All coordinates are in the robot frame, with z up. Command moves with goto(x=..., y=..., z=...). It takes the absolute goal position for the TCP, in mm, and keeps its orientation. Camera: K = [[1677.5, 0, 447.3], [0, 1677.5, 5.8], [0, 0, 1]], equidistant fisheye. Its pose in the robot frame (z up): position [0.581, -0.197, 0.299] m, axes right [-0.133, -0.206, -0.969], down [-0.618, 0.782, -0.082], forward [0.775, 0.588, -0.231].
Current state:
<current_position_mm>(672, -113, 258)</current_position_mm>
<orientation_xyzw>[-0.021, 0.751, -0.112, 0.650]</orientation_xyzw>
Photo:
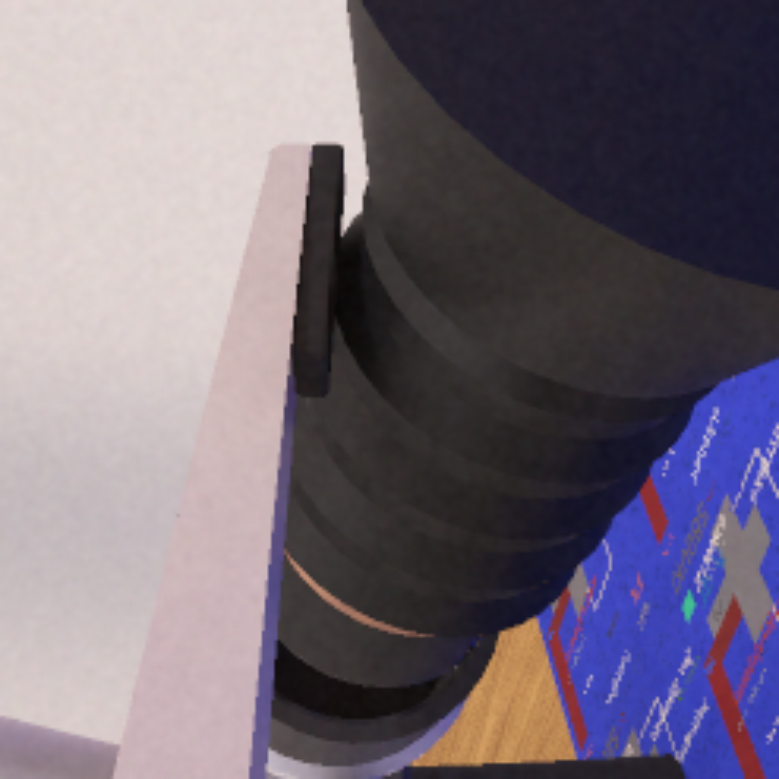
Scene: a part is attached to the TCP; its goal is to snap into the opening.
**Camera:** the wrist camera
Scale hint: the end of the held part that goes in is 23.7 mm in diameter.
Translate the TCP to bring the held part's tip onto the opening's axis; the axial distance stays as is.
goto(x=672, y=-113, z=258)
